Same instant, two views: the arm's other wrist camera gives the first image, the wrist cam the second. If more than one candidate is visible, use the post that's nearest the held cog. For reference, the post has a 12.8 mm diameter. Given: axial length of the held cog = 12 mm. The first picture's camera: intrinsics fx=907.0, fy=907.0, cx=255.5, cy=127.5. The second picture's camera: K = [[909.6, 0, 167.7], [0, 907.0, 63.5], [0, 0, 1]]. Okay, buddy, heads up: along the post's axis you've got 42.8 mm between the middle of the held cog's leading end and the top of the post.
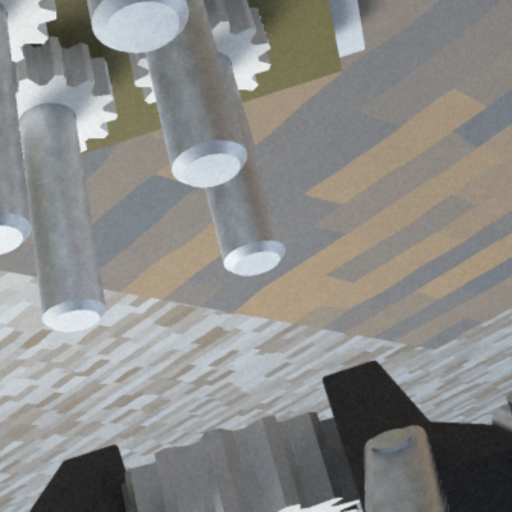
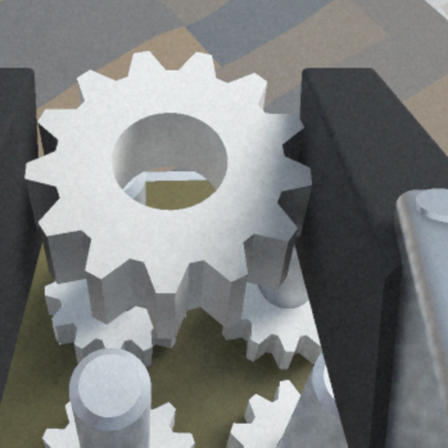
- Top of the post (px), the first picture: (211, 171)
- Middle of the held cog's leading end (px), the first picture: (230, 455)
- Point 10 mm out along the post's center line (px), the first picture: (225, 222)
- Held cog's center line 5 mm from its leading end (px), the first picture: (239, 490)
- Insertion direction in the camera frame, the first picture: [-0.24, -0.79, 0.56]
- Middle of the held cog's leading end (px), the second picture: (169, 211)
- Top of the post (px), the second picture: (109, 385)
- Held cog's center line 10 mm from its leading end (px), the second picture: (169, 166)
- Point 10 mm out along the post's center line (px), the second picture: (107, 363)
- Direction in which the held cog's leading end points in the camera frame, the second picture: [0.00, 0.63, 0.77]
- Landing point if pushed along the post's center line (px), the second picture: (163, 336)
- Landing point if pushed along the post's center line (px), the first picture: (175, 207)

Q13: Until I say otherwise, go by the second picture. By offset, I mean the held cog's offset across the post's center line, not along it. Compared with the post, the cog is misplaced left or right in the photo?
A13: Right

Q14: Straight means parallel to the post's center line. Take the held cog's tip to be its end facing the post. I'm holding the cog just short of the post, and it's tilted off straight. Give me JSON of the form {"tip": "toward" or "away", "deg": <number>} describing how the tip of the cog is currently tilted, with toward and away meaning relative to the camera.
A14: {"tip": "toward", "deg": 2.5}

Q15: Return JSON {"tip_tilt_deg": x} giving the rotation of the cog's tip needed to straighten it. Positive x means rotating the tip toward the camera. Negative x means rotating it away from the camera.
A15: {"tip_tilt_deg": -2.5}

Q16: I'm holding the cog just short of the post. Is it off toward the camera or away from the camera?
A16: It's off away from the camera.

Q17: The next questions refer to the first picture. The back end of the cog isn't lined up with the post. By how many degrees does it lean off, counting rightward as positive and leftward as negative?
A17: +1.5°

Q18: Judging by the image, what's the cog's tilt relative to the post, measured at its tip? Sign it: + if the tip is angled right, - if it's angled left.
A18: -1.5°
